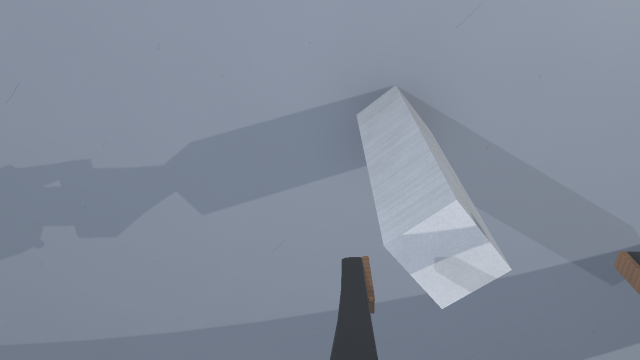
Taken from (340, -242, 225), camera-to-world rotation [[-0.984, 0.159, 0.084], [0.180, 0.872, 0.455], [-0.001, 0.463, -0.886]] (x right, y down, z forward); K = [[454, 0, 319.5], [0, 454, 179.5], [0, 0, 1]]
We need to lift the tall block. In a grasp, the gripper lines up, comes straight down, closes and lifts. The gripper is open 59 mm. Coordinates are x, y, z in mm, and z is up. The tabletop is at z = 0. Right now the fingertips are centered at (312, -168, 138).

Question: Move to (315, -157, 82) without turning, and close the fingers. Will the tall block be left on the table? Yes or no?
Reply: No
